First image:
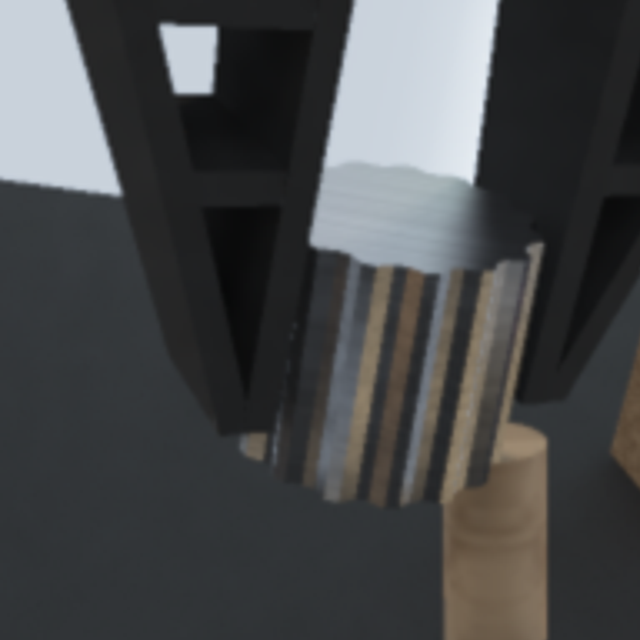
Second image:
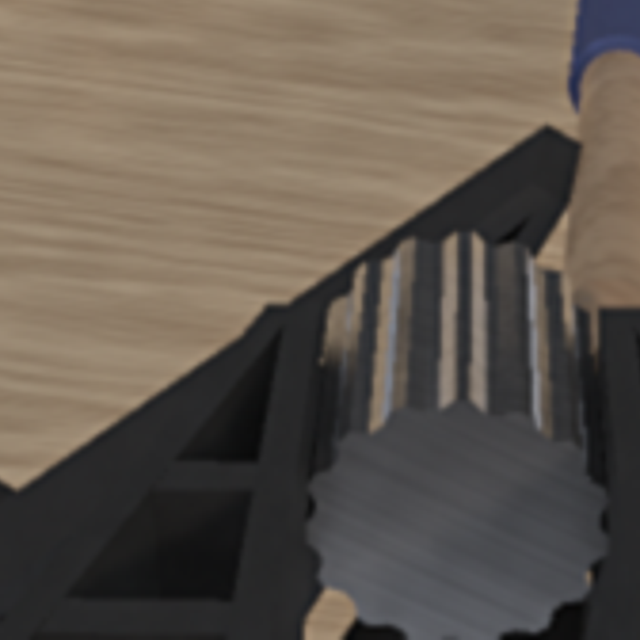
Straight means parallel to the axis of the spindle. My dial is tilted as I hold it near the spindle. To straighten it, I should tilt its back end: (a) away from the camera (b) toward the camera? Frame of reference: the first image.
a
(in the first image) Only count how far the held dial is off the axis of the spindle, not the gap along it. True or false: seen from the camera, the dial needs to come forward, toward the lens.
False
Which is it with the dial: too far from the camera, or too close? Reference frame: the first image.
Too close to the camera, 5 mm.
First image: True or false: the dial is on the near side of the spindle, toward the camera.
True
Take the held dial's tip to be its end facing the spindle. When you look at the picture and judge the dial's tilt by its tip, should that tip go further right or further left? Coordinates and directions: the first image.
The tip should go further right.
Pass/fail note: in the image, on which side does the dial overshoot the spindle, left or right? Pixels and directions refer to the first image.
Left
